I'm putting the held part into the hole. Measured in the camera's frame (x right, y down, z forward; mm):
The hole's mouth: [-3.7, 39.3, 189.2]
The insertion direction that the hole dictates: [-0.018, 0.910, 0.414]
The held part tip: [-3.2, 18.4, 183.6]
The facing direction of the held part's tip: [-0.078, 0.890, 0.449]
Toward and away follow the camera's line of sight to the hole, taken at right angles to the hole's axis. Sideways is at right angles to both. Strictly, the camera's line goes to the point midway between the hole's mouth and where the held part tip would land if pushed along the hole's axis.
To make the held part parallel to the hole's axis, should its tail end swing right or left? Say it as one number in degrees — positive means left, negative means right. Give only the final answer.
3.4

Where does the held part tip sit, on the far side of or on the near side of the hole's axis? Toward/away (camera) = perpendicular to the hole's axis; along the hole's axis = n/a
Far side

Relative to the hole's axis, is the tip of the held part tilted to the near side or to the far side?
Far side
